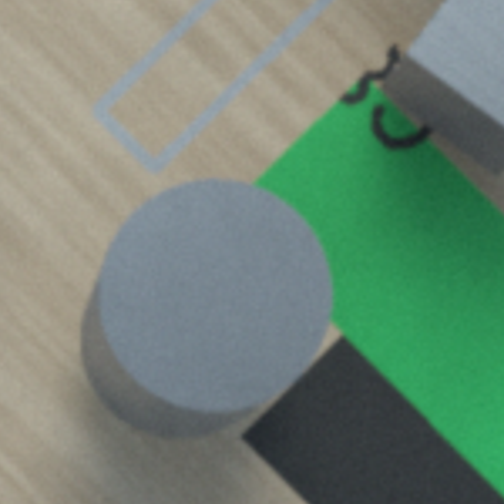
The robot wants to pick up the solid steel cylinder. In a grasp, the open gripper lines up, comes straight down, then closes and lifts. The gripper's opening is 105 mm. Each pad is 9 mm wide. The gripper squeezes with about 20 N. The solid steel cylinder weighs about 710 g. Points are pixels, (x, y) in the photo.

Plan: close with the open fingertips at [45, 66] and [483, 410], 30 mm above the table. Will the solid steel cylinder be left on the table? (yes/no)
yes
